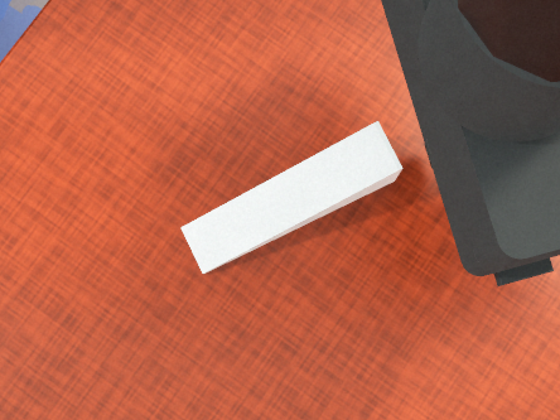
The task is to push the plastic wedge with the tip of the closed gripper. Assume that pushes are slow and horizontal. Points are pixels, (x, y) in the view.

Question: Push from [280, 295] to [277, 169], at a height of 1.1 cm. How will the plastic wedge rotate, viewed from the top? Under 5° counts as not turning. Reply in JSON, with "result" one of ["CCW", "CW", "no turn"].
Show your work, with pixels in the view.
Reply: In the view, it goes mostly up.
The center of mass is at [315, 188].
The push's line passes left of the center of mass.
Pushing up, left of the center of mass, turns it clockwise.
Answer: {"result": "CW"}
